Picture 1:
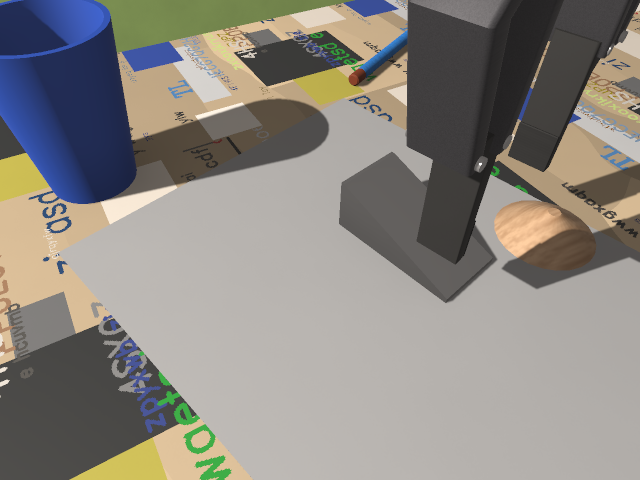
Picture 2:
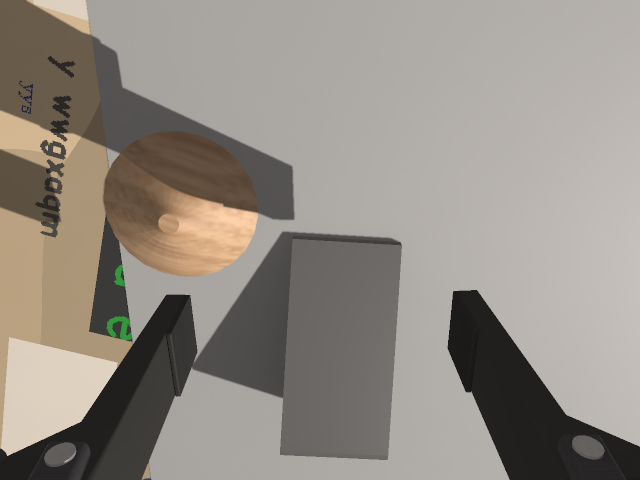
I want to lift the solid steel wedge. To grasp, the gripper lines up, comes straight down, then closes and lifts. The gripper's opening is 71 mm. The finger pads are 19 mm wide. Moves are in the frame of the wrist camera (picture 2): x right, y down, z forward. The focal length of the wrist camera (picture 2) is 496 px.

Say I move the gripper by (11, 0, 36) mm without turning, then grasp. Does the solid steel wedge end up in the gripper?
Yes.

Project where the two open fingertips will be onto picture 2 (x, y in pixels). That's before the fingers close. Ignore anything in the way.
(252, 307) and (454, 304)

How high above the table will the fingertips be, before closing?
9 mm

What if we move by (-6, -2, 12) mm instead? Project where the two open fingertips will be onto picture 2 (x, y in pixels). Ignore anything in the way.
(186, 310) and (420, 306)

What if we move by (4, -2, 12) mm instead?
(217, 309) and (452, 305)
